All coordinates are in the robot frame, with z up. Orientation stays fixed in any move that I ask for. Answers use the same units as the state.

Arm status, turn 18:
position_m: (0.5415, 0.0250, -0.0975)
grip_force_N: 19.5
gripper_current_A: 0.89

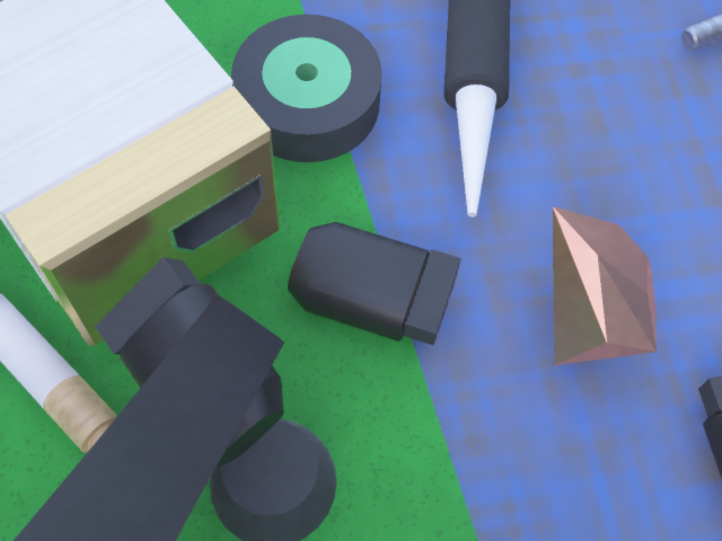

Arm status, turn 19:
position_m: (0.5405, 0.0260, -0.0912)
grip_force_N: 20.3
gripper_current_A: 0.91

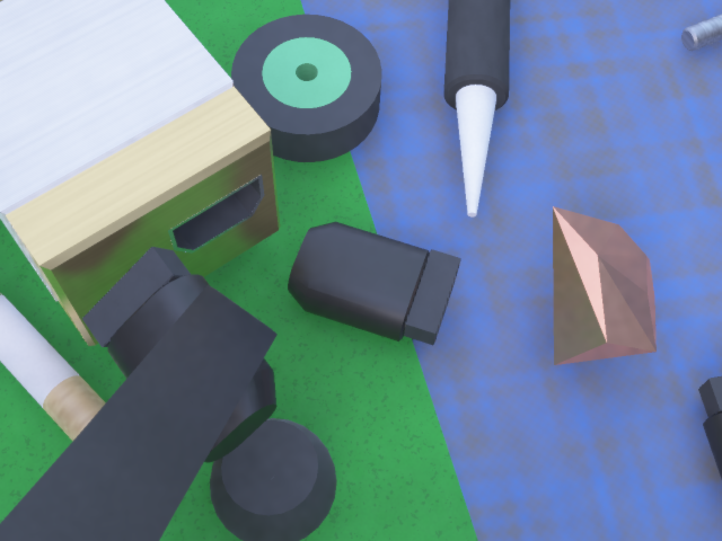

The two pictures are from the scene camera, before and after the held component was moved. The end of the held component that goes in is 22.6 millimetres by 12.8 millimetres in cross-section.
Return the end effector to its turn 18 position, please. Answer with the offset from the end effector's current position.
(0.0010, -0.0010, -0.0063)
